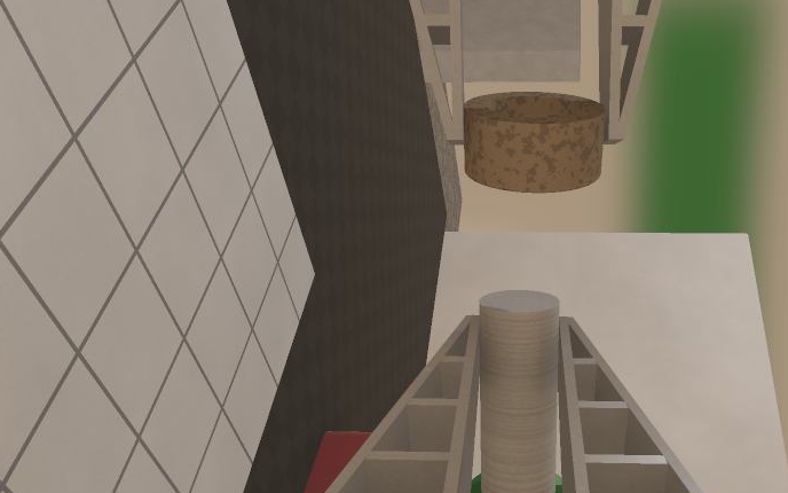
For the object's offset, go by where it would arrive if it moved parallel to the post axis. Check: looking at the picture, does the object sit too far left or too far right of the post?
Too far right
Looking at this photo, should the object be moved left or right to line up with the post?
It should be moved left.
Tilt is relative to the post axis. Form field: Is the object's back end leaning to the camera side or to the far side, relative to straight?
The back end leans 10° to the camera side.
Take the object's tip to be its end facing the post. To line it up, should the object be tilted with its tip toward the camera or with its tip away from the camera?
Tilt it 10° with its tip toward the camera.
